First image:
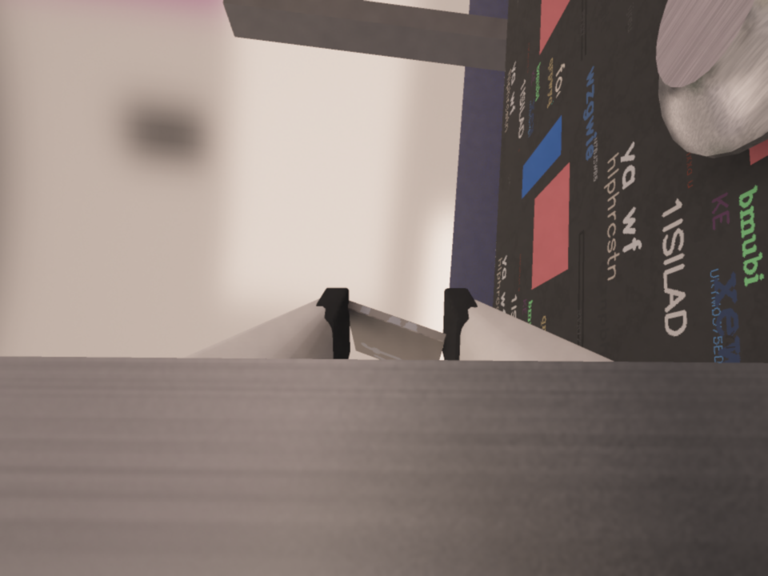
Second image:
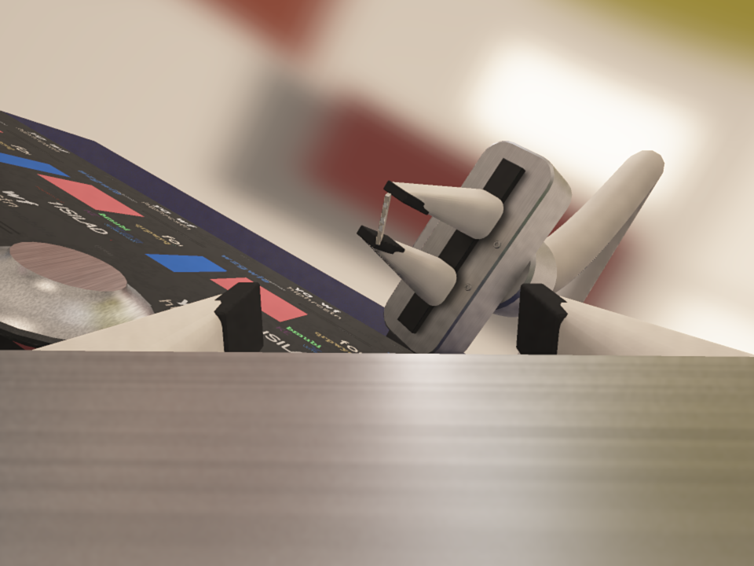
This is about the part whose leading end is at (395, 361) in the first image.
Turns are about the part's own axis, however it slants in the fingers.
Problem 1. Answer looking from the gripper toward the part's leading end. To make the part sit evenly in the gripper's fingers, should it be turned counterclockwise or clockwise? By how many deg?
Counterclockwise, 20.2 degrees
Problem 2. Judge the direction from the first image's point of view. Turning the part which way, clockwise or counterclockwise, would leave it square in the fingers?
Counterclockwise
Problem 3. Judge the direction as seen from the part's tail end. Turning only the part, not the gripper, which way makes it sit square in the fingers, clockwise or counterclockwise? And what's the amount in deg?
Counterclockwise, 20.2 degrees
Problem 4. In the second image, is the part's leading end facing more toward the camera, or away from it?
Toward
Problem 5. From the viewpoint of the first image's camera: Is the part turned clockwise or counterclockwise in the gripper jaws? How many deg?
Clockwise, 20.2 degrees
